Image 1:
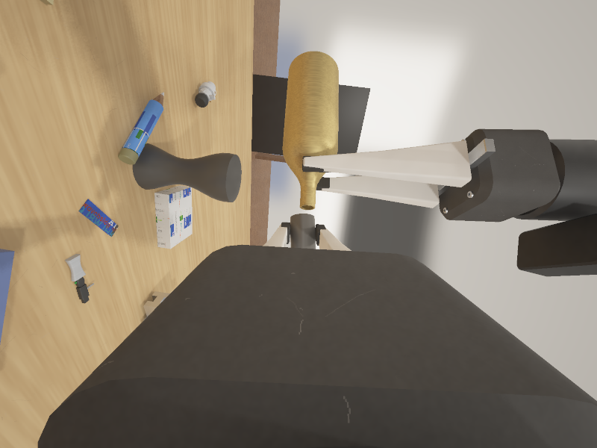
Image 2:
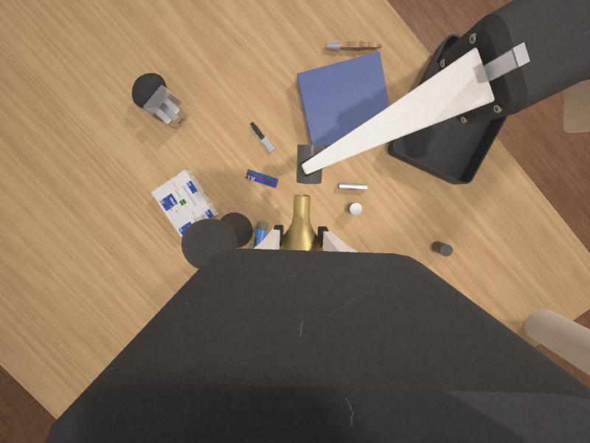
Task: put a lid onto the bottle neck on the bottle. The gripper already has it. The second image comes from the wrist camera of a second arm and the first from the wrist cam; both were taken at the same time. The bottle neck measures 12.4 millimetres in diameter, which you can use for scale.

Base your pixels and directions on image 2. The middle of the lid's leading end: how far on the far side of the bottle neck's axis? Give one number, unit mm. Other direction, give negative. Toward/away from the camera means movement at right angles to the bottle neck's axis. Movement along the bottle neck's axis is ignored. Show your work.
Image 2: leading end at [308, 182], bottle neck at [302, 195]
Image 1: leading end at [302, 217], bottle neck at [307, 207]
Let g be the gap along the axis, d the offset away from image 2's camera, and s the offset to the right in image 2
s ≈ 4.4 mm
In image 2 it looks 9.8 mm out along the axis: 0.99 g + 0.11 d = 9.8
In image 1 it looks -3.6 mm across the axis (right is positive): -1.0 d + 0.02 s = -3.6
Solving: g = 9.5 mm, d = 3.7 mm
Final answer: 3.7
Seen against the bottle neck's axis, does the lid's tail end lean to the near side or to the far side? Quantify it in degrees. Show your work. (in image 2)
If it were straight, the lid would be seen about 87° from end-on
It's seen about 82° from end-on
Its tail end leans 87 - 82 = 5° to the near side, so its leading end points to the far side
Final answer: 5° to the near side
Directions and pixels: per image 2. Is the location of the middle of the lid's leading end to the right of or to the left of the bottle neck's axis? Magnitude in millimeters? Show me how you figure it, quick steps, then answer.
Leading end at [308, 182], bottle neck at [302, 195]
Gap along the axis ≈ 9.4 mm
Pushed straight on, it lands at [308, 195]
Its miss has a component of 5.9 px right
Scale that way ≈ 1.35 px/mm
Offset = 5.9 / 1.35 = 4.4 mm
Final answer: 4.4 mm right
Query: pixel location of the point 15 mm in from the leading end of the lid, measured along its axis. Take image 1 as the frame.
[302, 236]
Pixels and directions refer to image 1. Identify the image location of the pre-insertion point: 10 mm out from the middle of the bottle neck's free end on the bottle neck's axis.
[306, 219]
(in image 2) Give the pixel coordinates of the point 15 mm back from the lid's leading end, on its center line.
[309, 161]
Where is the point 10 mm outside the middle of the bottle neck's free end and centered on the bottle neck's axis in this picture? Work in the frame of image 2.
[302, 181]
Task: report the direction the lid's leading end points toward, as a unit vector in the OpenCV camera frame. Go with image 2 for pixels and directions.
[-0.03, 0.96, 0.29]
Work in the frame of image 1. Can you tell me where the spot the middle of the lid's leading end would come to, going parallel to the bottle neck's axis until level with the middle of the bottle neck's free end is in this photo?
[303, 205]
